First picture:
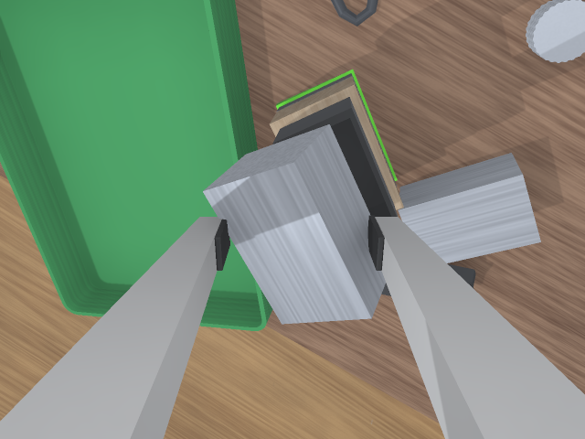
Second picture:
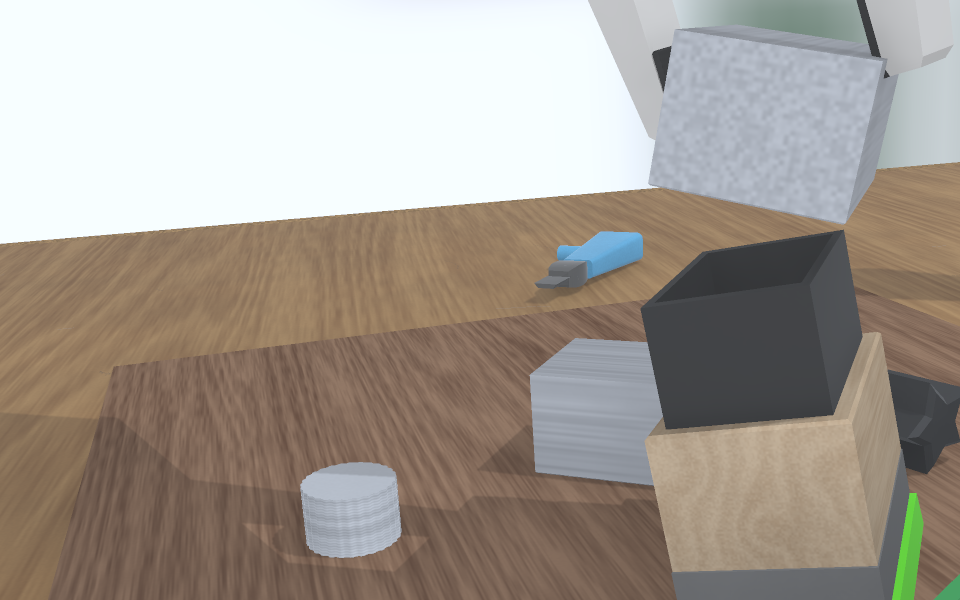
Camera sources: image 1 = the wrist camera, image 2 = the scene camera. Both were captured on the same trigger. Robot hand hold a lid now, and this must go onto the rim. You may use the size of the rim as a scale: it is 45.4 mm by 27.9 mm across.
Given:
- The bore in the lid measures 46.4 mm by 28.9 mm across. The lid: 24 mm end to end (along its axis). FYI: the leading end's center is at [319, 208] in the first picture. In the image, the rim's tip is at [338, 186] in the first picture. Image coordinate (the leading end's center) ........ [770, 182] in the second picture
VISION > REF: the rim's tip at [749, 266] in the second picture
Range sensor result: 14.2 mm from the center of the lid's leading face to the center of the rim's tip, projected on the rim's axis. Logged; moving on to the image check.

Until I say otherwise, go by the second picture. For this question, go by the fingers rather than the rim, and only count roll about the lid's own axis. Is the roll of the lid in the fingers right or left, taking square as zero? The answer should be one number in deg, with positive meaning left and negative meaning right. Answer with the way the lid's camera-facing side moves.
-29
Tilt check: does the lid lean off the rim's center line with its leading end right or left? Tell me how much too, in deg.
left, 21 degrees
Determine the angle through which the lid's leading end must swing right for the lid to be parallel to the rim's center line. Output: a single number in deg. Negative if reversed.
21
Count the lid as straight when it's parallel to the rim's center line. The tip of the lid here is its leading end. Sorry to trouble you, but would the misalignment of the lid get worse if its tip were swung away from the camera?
Yes
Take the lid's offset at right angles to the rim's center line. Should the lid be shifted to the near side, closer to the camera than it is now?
No
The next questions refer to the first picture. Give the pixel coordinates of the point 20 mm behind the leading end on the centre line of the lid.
[293, 245]
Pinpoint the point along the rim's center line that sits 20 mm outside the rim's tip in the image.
[339, 210]
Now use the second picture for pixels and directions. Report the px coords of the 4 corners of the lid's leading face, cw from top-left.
[647, 185], [713, 150], [873, 180], [845, 225]
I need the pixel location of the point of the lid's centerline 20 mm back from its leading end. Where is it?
[794, 67]
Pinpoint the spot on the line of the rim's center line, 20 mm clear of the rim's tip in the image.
[728, 156]
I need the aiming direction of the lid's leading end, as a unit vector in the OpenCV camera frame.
[-0.13, 0.94, 0.31]
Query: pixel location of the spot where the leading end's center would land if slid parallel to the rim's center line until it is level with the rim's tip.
[784, 261]
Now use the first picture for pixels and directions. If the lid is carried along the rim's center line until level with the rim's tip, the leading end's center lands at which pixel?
[320, 192]
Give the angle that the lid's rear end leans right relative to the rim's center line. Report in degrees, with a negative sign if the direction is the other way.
-19
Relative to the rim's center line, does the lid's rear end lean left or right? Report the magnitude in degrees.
left, 19 degrees
